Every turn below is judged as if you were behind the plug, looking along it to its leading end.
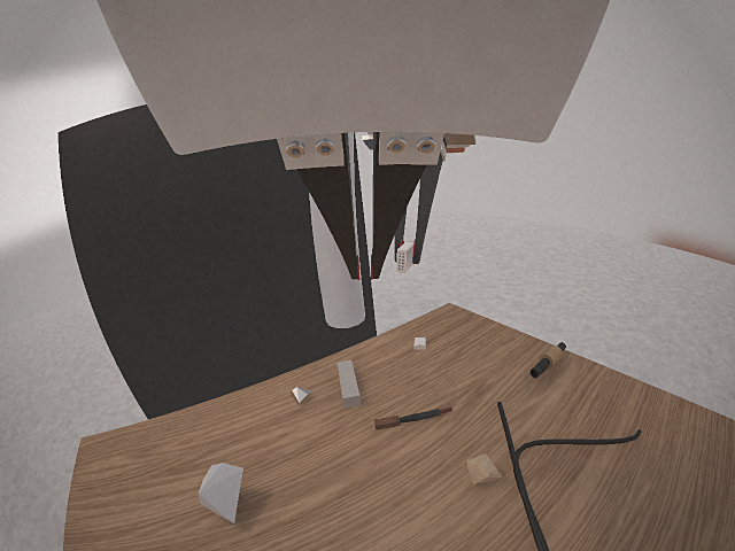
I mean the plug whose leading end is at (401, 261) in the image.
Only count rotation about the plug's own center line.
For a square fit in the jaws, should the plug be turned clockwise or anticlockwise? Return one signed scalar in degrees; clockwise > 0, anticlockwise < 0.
6
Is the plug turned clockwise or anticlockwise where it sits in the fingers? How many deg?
6 degrees anticlockwise
